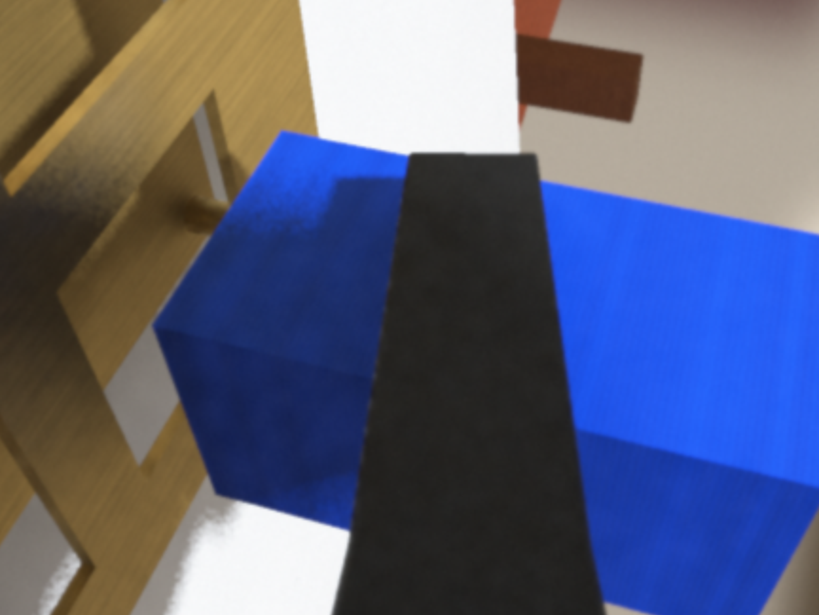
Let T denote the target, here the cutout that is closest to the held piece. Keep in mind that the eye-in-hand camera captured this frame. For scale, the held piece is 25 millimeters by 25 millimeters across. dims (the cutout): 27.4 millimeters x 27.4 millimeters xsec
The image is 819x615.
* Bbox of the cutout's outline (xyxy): [56, 88, 260, 481]
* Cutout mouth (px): [179, 289]
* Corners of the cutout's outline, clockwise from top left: [213, 88], [260, 288], [146, 481], [56, 292]
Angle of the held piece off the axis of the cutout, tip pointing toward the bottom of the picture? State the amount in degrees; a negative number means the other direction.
-0.1
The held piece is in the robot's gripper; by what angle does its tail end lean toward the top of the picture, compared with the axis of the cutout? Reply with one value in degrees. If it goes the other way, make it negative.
-0.1
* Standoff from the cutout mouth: 8 mm
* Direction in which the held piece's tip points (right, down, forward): [-0.96, -0.22, 0.19]
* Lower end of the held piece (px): [247, 316]
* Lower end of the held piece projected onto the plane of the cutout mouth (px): [175, 299]
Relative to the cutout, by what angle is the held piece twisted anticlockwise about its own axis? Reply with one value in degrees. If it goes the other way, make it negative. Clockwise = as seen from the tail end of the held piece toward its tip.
0.0
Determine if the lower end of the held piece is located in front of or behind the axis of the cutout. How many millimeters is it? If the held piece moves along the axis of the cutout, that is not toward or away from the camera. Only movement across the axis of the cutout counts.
0 mm
